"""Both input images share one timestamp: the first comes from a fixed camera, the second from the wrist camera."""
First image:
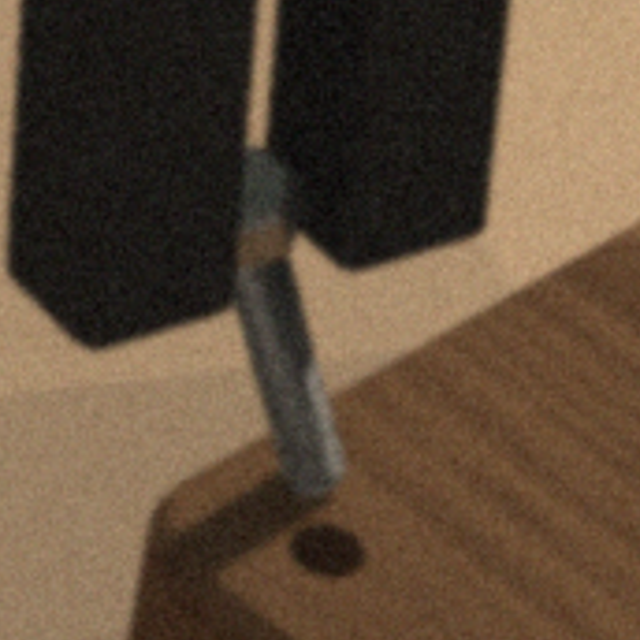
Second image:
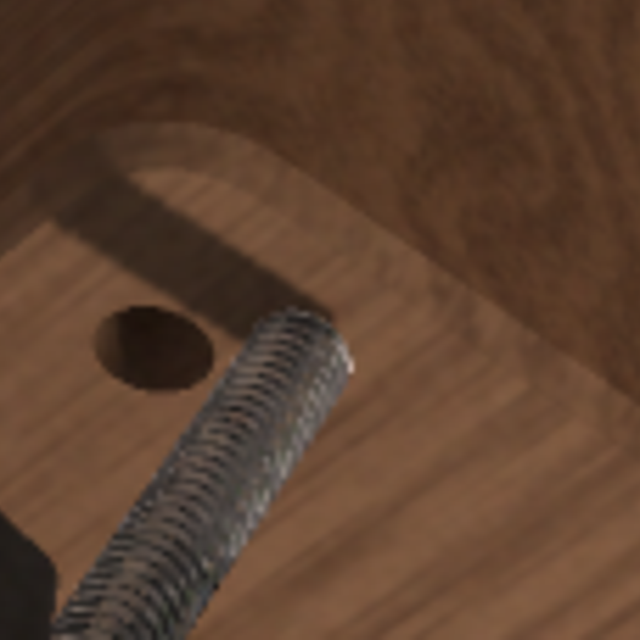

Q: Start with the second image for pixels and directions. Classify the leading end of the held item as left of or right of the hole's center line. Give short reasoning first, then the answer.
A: Tip at (303, 353), hole at (153, 349)
Gap along the axis ≈ 0.8 mm
Pushed straight in, it lands at (305, 337)
Its miss has a component of 146.7 px right
Scale that way ≈ 26.8 px/mm
Offset = 146.7 / 26.8 = 5.5 mm
Answer: Right
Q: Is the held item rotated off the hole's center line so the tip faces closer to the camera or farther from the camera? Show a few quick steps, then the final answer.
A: If it were straight, the held item would be seen about 49° from end-on
It's seen about 35° from end-on
Its back end leans 49 - 35 = 14° closer to the camera, so its tip points farther from the camera
Answer: Farther
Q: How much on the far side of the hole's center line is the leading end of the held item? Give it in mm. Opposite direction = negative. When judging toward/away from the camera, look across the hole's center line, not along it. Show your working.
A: The second image: tip at (303, 353), hole at (153, 349)
The first image: tip at (313, 471), hole at (327, 550)
Let g be the gap along the axis, d the offset away from the second image's camera, and s the offset to the right in the second image
s ≈ 5.5 mm
In the second image it looks -1.0 mm out along the axis: 0.75 g + 0.66 d - 0.02 s = -1.0
In the first image it looks -1.8 mm across the axis (right is positive): 1.0 d + 0.09 s = -1.8
Solving: g = 0.8 mm, d = -2.3 mm
Answer: -2.3
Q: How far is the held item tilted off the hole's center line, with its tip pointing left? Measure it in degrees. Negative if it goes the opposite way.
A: -14
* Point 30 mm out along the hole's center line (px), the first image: (408, 171)
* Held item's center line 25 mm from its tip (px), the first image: (244, 213)
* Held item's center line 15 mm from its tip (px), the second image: (155, 576)
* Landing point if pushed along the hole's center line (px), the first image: (311, 481)
